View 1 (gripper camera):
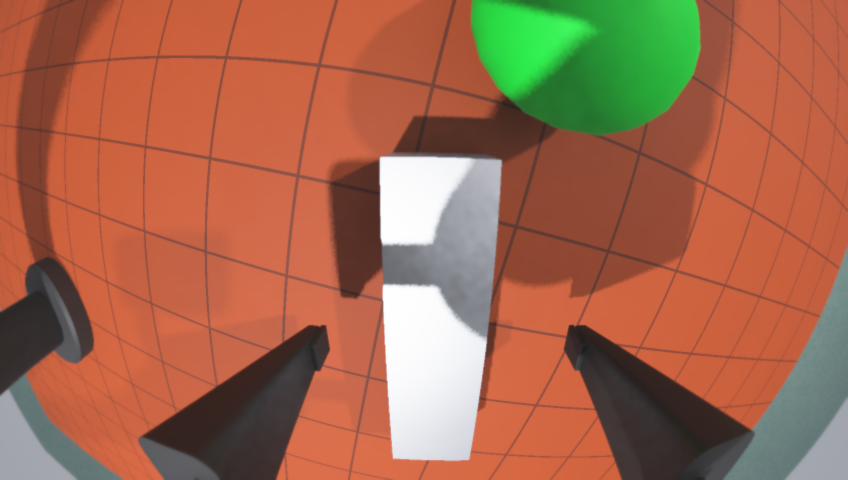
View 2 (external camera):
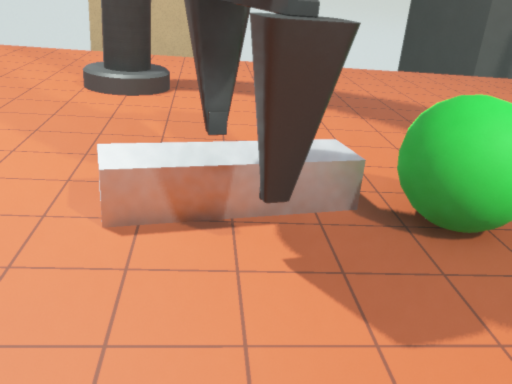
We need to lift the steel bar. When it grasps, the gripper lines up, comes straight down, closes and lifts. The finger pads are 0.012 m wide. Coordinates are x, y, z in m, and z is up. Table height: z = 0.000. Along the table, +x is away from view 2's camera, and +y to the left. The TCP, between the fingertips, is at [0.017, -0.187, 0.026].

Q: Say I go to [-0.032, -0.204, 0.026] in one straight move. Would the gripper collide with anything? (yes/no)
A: yes
